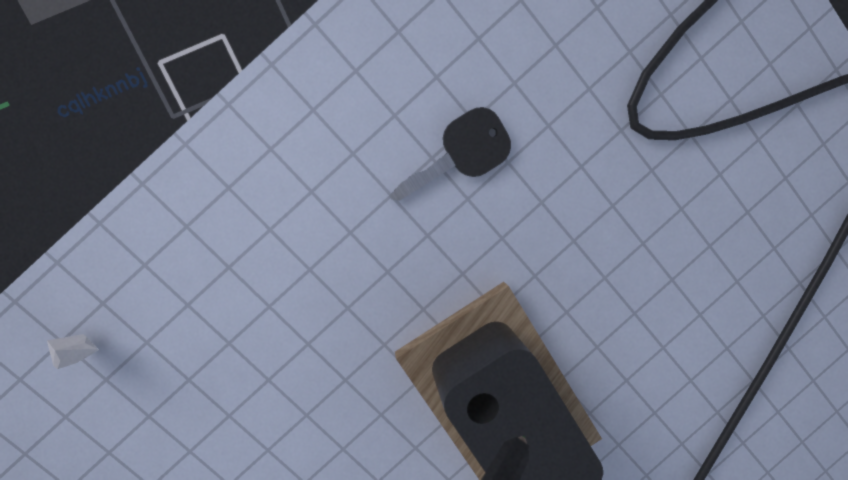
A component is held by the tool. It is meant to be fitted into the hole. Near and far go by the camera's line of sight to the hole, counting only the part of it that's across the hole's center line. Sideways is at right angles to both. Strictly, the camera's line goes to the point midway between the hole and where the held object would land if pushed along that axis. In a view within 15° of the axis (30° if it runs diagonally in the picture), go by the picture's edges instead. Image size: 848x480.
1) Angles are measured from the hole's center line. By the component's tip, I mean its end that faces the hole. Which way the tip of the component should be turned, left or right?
It should be turned to the left.
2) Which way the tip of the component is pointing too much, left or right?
It points too much to the right.
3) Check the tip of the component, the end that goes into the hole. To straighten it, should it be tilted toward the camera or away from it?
Toward the camera
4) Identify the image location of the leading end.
(523, 437)
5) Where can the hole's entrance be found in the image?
(482, 408)
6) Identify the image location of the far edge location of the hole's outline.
(489, 421)
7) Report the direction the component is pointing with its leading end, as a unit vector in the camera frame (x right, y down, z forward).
[0.35, 0.01, 0.94]
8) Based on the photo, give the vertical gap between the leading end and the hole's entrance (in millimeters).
30.6 mm
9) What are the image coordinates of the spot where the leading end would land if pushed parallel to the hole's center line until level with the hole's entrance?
(501, 398)
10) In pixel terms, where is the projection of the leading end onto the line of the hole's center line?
(502, 449)
